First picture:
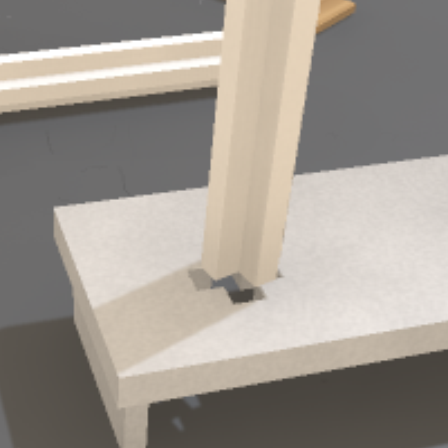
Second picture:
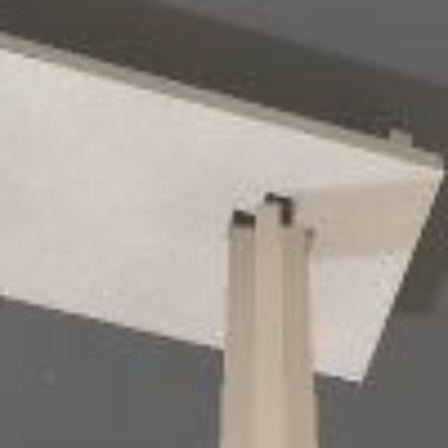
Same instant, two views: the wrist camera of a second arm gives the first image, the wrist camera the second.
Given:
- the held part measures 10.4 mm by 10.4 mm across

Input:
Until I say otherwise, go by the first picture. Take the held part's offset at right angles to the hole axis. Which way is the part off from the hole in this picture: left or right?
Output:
right

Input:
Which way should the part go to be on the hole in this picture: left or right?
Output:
left

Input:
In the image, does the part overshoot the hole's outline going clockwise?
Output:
No.

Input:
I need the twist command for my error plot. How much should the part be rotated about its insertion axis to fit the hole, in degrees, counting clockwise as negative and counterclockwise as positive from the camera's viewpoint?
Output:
-16°

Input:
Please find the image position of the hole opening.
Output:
(234, 272)

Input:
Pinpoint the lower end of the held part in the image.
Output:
(240, 265)

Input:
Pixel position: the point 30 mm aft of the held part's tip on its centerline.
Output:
(267, 52)

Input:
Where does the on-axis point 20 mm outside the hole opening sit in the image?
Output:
(250, 140)

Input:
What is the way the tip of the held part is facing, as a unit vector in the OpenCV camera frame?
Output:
[-0.03, 0.77, 0.64]

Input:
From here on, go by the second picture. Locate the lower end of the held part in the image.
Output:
(268, 235)

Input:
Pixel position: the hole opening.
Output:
(271, 234)

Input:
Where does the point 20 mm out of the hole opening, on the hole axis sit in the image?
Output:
(271, 310)

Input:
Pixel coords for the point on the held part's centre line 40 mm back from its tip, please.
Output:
(268, 404)

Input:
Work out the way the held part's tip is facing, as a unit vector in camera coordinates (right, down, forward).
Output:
[0.00, -0.65, 0.76]

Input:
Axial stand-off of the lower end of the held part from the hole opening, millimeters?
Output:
1.5 mm

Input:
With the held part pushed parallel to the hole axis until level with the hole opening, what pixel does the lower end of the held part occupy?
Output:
(268, 230)

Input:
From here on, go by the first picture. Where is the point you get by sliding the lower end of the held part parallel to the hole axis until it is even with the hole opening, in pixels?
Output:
(239, 274)
